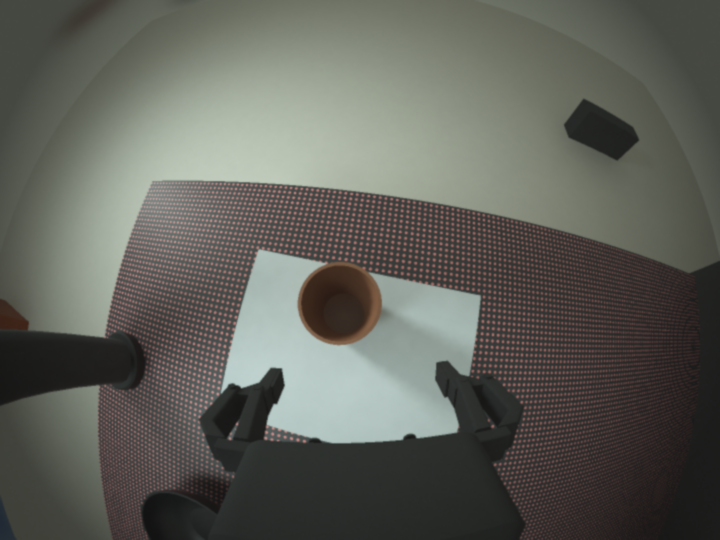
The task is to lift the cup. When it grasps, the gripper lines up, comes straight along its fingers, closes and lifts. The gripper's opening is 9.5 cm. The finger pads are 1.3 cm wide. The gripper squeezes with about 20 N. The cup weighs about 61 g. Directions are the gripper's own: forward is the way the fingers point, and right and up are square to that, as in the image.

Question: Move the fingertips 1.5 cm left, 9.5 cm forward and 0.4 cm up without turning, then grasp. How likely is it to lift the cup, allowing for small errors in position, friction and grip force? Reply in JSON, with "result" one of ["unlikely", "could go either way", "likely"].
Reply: {"result": "unlikely"}

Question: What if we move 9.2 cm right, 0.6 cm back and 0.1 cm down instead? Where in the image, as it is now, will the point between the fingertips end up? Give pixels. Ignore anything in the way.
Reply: (501, 367)

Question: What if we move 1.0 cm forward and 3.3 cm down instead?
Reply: (361, 409)

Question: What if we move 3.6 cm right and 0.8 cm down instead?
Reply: (416, 383)

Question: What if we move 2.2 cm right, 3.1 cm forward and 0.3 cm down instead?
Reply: (388, 356)

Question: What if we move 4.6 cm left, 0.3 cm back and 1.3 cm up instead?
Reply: (281, 360)

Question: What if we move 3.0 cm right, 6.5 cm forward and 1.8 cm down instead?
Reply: (393, 354)

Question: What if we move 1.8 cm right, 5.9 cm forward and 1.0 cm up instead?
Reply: (380, 327)

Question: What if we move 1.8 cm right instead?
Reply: (389, 374)
